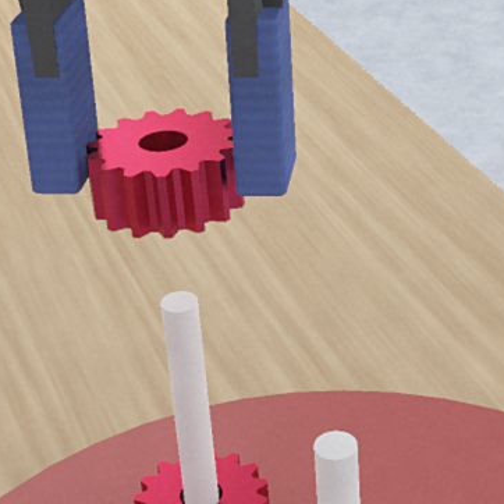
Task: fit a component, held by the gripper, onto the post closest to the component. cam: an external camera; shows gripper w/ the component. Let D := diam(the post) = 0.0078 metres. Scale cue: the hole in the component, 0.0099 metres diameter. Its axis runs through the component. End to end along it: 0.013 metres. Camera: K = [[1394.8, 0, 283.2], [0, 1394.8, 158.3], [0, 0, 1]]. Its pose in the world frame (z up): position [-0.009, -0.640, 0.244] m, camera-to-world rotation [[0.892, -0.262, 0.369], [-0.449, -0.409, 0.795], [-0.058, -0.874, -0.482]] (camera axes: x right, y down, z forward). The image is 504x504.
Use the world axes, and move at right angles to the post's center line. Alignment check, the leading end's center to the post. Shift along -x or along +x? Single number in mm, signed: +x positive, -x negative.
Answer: 0
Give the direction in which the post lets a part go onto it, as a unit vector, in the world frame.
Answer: [0.00, 0.00, -1.00]
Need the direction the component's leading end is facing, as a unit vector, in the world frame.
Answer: [-0.01, -0.05, -1.00]
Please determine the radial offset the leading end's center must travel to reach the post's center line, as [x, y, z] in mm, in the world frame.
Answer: [0.1, 1.7, 0.0]
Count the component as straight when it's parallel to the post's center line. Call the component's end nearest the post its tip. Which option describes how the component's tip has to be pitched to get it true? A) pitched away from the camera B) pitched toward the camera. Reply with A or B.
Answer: A
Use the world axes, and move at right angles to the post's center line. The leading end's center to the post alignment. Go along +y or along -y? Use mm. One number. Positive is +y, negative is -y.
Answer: 2
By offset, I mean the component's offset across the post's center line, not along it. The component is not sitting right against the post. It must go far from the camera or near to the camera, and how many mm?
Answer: Far from the camera, by 2 mm.
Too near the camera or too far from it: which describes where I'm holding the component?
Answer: Too near the camera.
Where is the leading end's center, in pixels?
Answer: [170, 201]
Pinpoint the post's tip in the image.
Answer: [179, 301]
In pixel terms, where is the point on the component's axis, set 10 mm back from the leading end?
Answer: [164, 156]
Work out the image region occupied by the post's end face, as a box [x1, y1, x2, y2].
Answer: [160, 291, 197, 312]
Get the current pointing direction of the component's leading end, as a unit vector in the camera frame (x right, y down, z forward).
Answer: [0.07, 0.90, 0.44]
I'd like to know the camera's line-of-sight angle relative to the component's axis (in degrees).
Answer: 63
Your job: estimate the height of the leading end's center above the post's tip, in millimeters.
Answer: 25
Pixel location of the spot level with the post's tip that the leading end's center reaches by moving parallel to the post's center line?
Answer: [182, 305]
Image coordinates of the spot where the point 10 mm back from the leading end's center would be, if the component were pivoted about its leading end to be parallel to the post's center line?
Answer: [165, 157]
